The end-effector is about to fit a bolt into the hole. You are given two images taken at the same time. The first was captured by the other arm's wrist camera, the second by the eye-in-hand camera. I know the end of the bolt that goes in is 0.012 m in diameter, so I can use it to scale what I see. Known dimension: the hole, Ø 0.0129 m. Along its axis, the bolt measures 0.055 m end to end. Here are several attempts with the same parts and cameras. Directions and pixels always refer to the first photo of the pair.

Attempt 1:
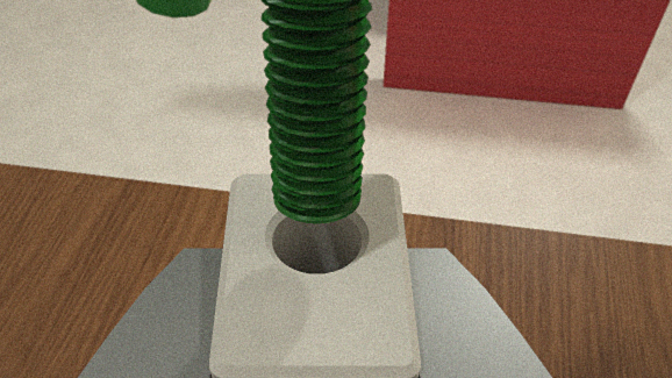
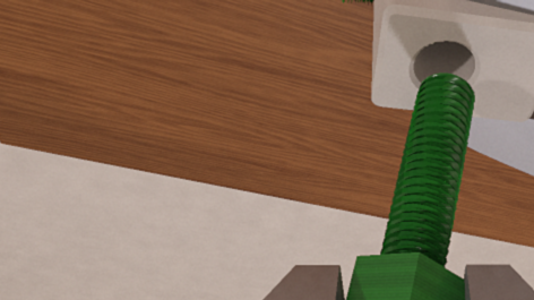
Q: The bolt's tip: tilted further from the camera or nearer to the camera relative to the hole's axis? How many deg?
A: Nearer, 10°
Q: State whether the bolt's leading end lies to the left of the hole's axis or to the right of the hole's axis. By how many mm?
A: 0.0 mm
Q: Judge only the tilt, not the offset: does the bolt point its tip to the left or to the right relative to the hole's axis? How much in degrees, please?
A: 0°
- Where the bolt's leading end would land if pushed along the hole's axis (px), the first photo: (316, 235)
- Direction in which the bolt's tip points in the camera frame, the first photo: [0.01, 0.73, 0.68]
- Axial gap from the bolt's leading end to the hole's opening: 6.8 mm

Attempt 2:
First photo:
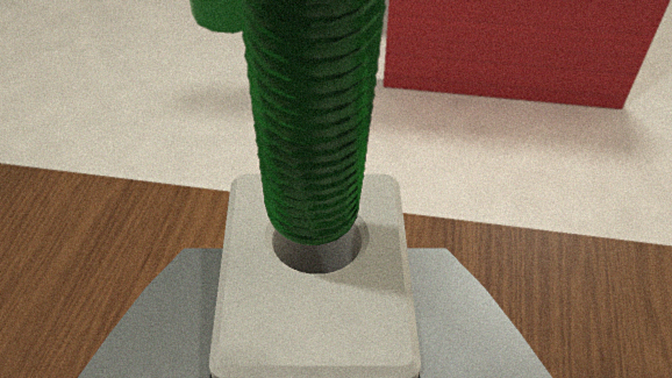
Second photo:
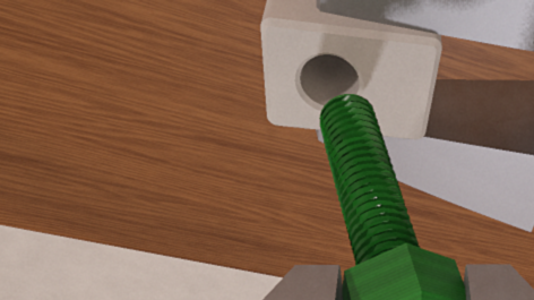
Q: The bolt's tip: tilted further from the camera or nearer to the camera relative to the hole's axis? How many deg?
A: Further, 14°
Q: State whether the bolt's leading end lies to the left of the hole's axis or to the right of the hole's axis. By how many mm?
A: Left, 0.6 mm
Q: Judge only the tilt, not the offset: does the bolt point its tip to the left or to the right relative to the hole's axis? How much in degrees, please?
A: 0°
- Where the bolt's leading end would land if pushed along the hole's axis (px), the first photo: (312, 257)
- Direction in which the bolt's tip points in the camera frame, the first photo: [0.00, 0.38, 0.92]
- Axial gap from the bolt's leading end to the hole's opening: 9.5 mm

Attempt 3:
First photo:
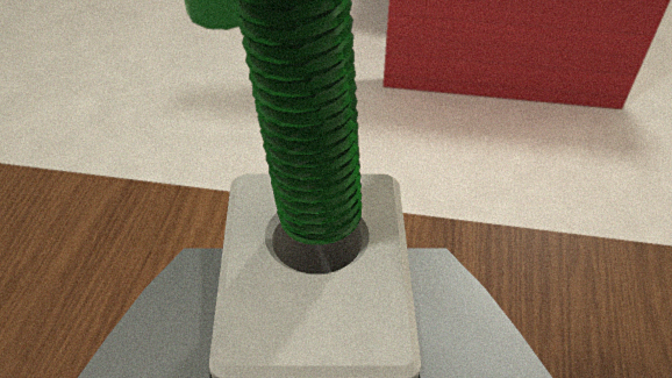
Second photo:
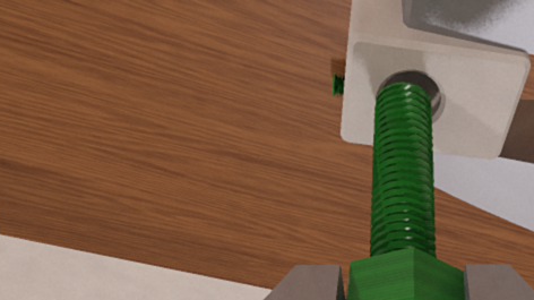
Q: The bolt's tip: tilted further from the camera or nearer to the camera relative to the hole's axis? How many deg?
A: Further, 1°
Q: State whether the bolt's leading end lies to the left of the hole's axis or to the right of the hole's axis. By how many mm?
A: Right, 0.5 mm
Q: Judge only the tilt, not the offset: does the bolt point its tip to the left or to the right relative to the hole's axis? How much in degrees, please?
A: Right, 6°
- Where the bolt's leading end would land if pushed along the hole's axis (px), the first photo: (320, 226)
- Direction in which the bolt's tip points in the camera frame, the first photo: [0.10, 0.58, 0.81]
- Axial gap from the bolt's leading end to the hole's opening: 2.1 mm
